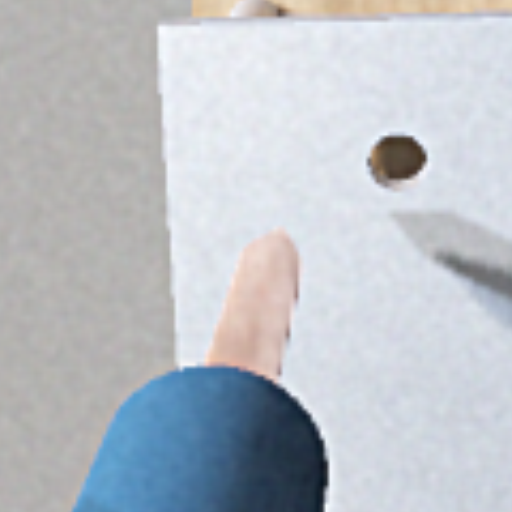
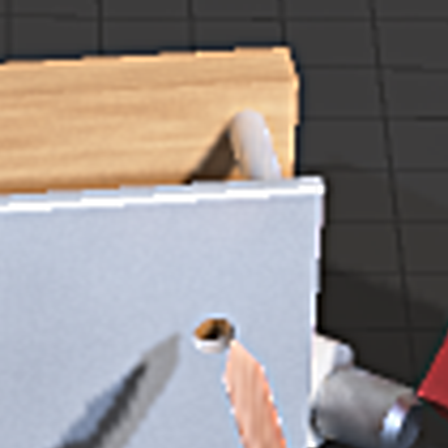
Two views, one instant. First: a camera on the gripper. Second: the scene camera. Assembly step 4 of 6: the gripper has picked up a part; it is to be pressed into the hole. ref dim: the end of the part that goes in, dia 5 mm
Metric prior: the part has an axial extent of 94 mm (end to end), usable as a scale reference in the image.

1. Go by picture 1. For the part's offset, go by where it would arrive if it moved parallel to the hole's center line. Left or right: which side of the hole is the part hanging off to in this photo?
left
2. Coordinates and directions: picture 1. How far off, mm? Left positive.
8.6 mm
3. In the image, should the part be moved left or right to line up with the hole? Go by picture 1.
Right
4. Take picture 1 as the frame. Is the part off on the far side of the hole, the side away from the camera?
Yes
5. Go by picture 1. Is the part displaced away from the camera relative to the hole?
Yes
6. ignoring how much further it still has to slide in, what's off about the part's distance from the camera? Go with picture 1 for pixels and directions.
it's too far
